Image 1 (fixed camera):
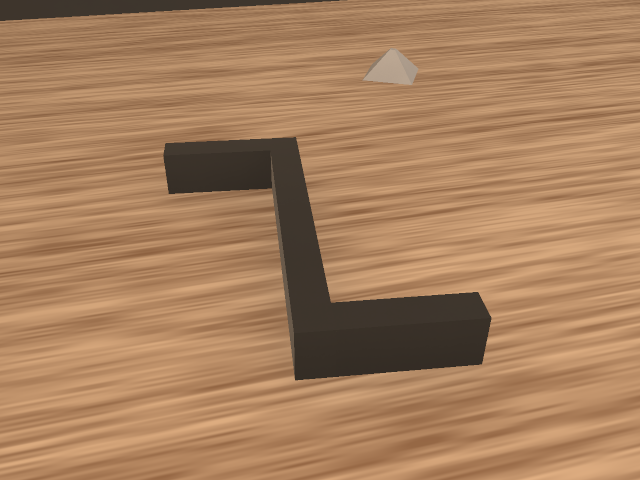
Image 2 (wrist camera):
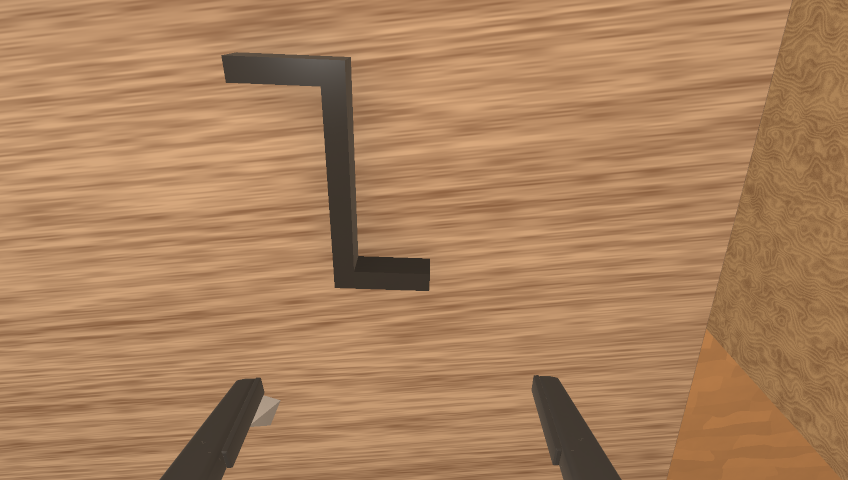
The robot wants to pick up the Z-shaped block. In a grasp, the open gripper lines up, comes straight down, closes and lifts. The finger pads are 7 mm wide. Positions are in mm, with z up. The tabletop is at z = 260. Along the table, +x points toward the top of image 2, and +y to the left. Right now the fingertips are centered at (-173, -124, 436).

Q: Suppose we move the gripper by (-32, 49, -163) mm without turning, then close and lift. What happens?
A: It's held firmly, and lifts cleanly.

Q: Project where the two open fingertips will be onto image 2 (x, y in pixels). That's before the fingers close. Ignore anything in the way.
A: (278, 238) and (402, 237)
